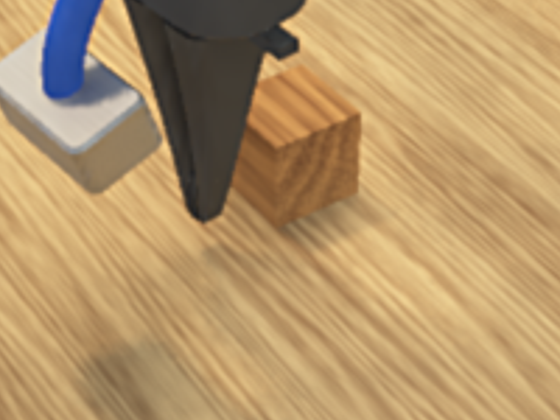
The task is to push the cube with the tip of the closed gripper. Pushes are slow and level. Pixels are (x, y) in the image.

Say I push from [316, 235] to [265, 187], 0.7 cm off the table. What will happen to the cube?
It slides, and turns clockwise by about 40° (seen from above).
